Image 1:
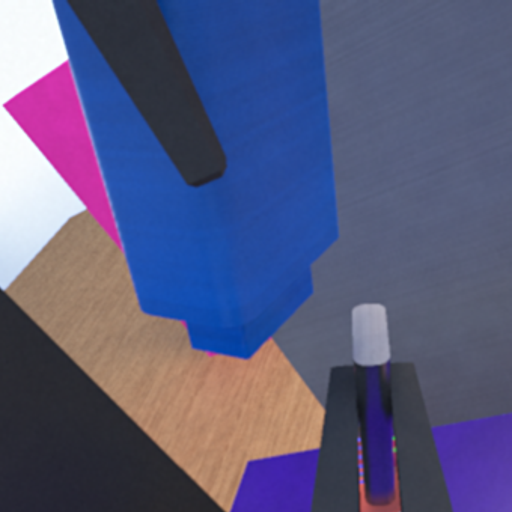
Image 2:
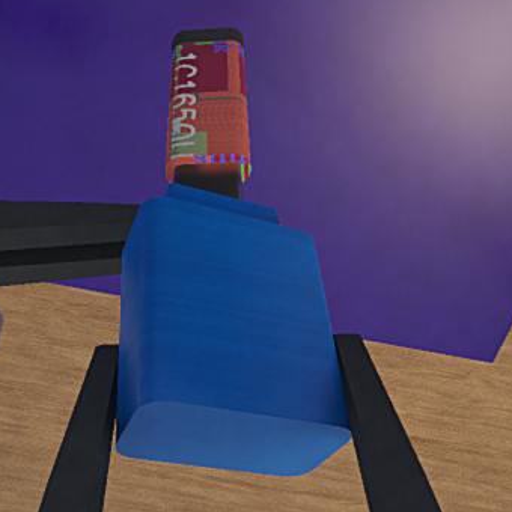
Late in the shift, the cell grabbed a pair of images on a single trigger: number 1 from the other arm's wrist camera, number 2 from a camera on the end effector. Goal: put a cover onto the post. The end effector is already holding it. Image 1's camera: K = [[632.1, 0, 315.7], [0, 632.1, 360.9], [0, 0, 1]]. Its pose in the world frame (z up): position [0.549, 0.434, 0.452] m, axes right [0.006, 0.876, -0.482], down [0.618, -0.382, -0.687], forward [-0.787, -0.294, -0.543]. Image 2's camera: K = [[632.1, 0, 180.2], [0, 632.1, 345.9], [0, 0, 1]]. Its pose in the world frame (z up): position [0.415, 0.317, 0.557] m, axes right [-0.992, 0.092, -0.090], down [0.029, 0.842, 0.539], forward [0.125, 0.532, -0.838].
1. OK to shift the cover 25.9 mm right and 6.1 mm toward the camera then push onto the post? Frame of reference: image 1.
No. Swing the cover's rear end 3 degrees toward the camera, pivoting on its leading end. Turn it 24 degrees counterclockwise, as seen from its rear end. Then make that move, and slide it straight on.

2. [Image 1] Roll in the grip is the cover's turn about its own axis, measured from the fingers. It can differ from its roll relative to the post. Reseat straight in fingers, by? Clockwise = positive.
-24°
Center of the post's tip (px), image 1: (370, 332)
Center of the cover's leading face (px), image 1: (256, 318)
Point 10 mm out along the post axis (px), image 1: (367, 295)
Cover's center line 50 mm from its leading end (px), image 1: (216, 92)
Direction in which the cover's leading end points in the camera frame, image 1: [0.10, 0.82, 0.56]
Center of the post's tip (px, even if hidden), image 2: (207, 267)
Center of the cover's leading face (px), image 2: (214, 215)
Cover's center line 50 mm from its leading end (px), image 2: (226, 362)
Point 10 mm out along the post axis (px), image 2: (207, 291)
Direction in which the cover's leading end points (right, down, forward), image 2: [-0.02, -0.82, 0.57]
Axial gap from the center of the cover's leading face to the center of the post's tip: 3.7 mm
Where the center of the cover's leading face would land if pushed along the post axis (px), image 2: (214, 206)
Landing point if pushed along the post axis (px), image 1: (258, 331)
